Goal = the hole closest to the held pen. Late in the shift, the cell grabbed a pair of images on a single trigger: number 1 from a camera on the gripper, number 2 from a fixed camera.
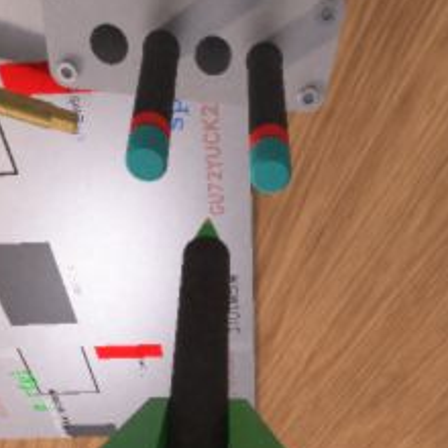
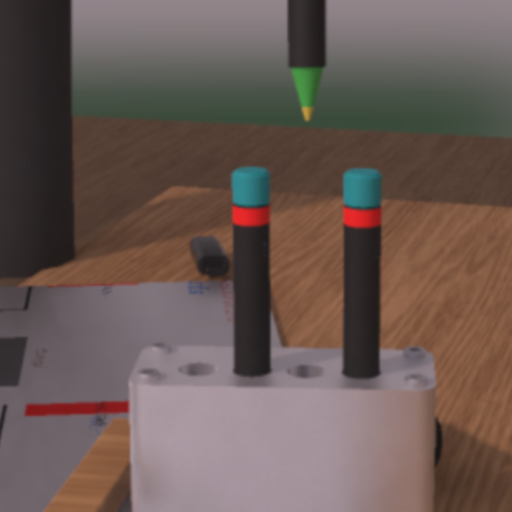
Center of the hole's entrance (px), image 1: (213, 56)
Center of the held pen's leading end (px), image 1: (208, 219)
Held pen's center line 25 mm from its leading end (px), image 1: (204, 285)
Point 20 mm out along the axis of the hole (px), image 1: (212, 90)
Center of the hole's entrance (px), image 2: (306, 371)
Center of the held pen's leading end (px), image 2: (307, 120)
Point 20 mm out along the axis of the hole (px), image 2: (306, 303)
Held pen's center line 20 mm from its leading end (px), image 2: (307, 47)
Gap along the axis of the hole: 73.2 mm
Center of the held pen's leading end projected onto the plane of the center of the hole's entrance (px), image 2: (307, 375)
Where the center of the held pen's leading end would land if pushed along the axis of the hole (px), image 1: (213, 67)

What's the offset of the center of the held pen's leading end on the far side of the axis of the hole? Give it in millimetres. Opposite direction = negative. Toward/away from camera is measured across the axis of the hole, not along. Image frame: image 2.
-3.1

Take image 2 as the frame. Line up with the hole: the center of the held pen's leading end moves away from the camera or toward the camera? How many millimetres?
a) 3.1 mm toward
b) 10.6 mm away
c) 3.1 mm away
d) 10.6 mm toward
c

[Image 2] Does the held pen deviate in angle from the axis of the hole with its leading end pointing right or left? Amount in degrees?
0°

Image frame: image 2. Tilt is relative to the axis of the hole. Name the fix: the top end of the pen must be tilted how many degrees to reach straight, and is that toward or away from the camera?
6 degrees toward the camera

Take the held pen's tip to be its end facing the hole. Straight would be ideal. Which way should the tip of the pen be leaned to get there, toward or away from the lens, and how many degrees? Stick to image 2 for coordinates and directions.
Away from the lens, 6°

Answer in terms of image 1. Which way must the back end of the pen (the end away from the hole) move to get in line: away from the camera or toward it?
Away from the camera

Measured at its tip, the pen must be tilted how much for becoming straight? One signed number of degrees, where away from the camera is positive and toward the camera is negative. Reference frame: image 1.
-6°
